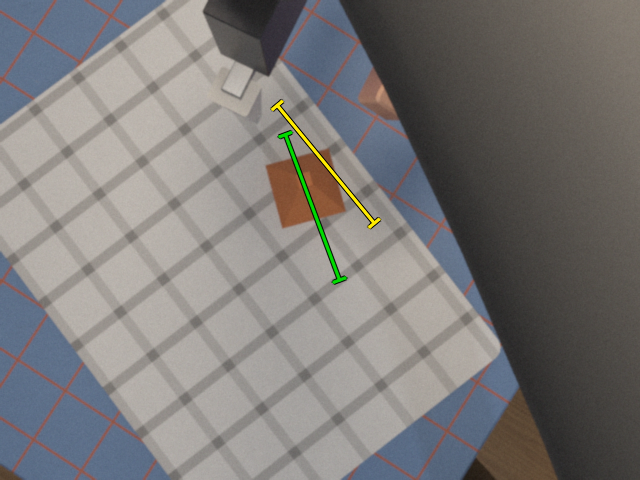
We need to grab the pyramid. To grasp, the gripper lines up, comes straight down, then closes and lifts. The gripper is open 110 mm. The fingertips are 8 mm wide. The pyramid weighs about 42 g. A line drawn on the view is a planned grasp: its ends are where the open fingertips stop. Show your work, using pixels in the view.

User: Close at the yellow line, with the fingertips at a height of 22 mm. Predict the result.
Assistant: Open fingertips: (277, 105) and (374, 223)
Way in: clear.
The fingers overlap it by 6 mm from their tips.
They meet a corner or a slope.
That's too steep for friction to hold.
Answer: It slips out as the fingers close.
